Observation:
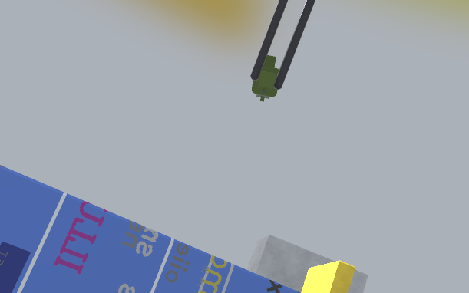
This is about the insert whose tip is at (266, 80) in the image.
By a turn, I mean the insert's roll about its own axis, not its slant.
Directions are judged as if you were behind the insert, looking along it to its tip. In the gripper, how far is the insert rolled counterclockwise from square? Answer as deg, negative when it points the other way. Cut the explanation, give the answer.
-11
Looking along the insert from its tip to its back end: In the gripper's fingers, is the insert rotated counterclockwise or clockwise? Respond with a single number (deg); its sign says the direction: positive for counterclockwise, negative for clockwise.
11
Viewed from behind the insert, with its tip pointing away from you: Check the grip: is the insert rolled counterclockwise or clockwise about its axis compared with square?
clockwise
